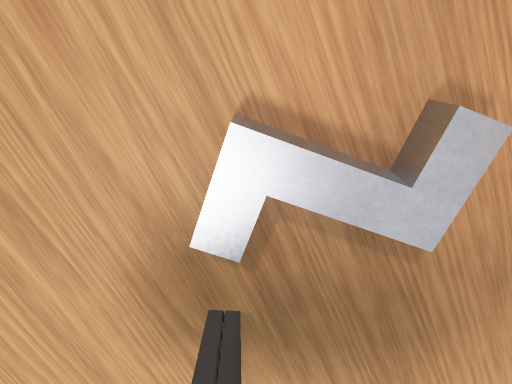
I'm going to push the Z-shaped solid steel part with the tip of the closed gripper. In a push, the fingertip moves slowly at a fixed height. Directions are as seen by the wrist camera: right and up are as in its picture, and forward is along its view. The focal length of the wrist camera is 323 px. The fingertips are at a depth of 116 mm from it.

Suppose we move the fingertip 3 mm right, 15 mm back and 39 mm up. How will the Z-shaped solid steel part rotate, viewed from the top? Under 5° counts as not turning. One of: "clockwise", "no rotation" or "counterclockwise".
clockwise

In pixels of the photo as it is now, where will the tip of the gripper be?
[229, 218]
